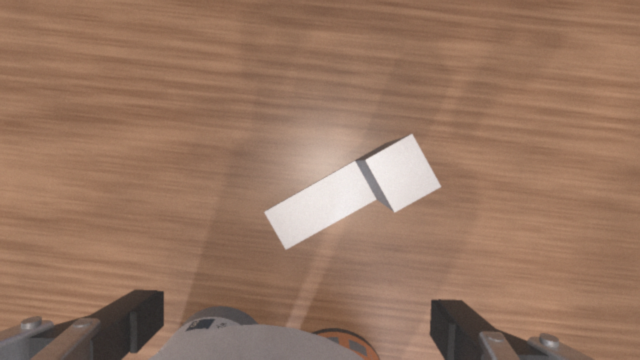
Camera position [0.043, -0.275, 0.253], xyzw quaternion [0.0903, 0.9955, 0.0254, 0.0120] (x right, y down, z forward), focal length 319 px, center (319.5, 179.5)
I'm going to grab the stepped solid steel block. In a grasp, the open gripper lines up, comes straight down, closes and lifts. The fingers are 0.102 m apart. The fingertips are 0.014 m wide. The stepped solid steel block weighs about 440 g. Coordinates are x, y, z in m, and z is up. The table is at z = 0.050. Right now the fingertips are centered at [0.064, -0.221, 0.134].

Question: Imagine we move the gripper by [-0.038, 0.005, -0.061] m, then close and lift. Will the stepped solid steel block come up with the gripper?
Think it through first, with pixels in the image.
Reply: Open fingertips: [284, 258] and [463, 263]
Their height above the table: 0.023 m
Way in: clear.
Between the pads: nothing. They close 0.013 m short of it.
Answer: No.

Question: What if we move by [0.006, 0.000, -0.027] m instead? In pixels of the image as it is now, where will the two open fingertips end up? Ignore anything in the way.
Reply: [179, 284] and [397, 291]
